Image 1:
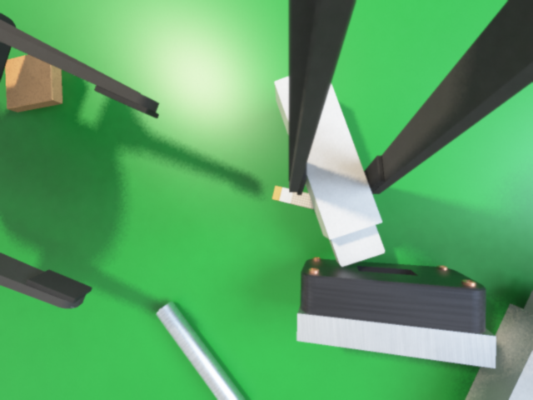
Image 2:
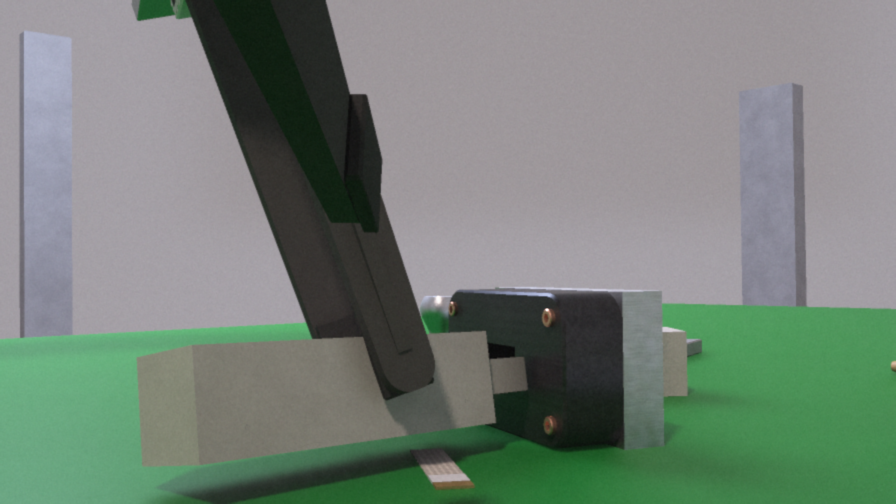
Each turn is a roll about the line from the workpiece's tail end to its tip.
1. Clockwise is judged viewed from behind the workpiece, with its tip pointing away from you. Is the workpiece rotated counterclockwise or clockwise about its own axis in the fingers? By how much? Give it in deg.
clockwise, 3.0°
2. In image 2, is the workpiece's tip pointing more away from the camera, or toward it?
away
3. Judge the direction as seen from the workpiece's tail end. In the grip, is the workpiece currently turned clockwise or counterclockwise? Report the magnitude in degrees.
clockwise, 3.0°
